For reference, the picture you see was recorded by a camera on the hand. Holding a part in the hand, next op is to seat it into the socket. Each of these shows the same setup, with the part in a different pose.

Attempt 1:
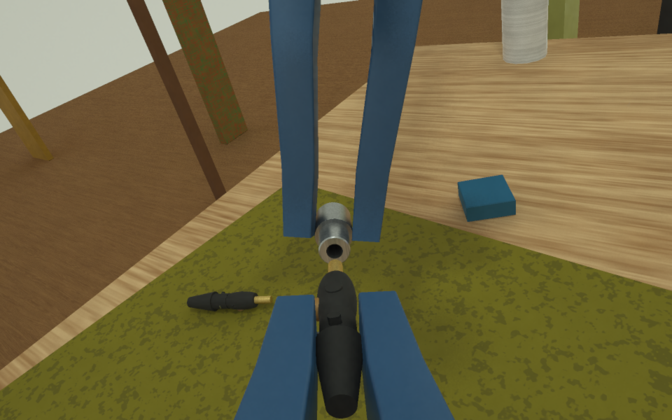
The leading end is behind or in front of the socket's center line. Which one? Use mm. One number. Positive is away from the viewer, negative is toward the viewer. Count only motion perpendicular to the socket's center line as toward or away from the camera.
0.0
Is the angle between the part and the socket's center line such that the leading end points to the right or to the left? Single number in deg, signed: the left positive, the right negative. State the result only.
0
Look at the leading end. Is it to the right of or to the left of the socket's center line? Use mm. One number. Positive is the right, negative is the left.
0.0
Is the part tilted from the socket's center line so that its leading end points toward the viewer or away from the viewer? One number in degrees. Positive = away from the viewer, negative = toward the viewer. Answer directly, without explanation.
0
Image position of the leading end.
x=335, y=265
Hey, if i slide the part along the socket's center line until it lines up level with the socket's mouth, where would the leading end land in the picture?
x=334, y=251

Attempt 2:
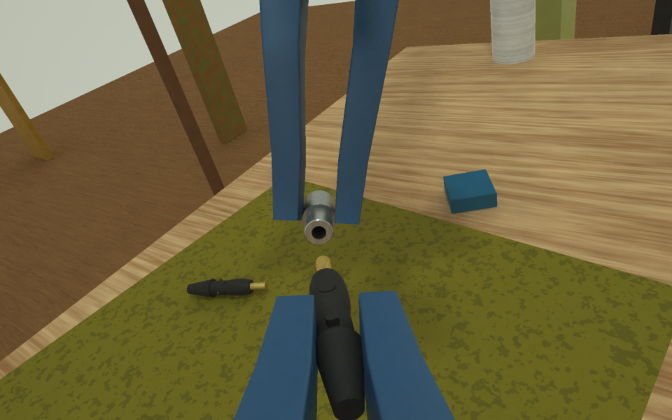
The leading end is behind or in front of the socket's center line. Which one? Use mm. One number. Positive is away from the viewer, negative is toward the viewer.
-3.8
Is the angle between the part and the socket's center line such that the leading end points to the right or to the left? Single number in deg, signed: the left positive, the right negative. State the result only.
6
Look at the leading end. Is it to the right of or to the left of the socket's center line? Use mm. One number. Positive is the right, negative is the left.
1.5
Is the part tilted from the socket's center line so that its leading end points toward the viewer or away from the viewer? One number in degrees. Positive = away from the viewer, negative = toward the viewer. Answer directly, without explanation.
-3
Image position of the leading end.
x=322, y=261
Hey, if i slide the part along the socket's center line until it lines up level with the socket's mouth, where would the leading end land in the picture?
x=322, y=223
